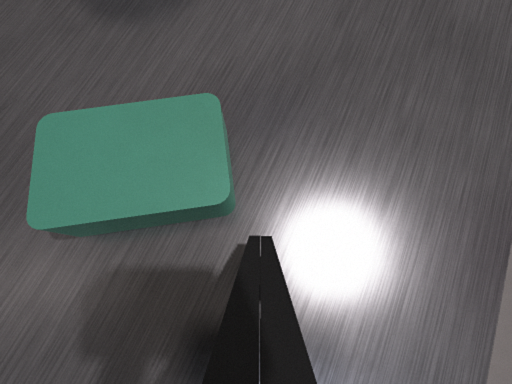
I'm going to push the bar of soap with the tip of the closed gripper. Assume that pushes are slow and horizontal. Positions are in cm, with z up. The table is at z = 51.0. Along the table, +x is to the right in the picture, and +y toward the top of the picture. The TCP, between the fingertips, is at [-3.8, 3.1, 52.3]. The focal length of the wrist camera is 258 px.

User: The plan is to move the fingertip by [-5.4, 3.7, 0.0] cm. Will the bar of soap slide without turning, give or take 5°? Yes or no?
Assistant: No
